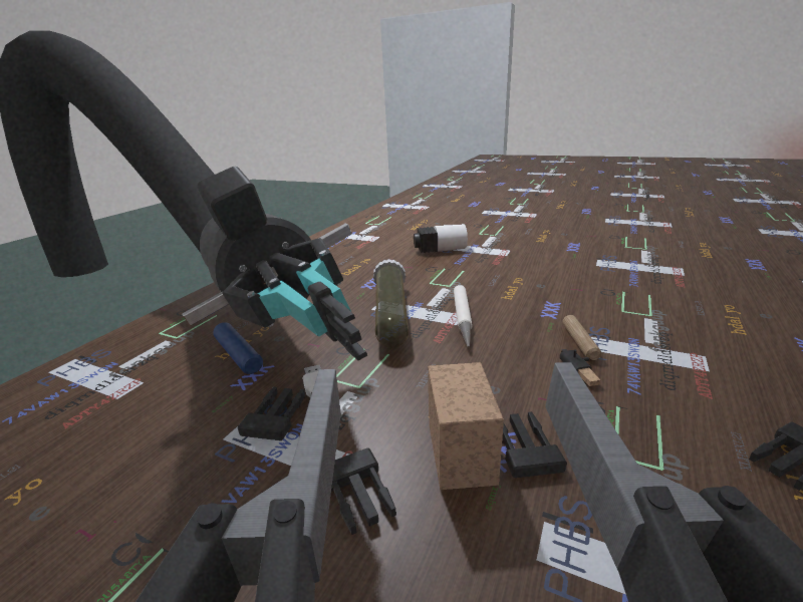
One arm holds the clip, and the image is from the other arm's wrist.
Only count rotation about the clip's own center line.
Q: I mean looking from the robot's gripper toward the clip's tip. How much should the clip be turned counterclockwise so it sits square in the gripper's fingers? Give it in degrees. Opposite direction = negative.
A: -6
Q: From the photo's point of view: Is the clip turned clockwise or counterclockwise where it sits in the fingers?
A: Clockwise
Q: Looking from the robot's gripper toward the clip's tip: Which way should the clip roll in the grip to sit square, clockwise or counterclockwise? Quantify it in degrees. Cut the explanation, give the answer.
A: Clockwise, 6 degrees
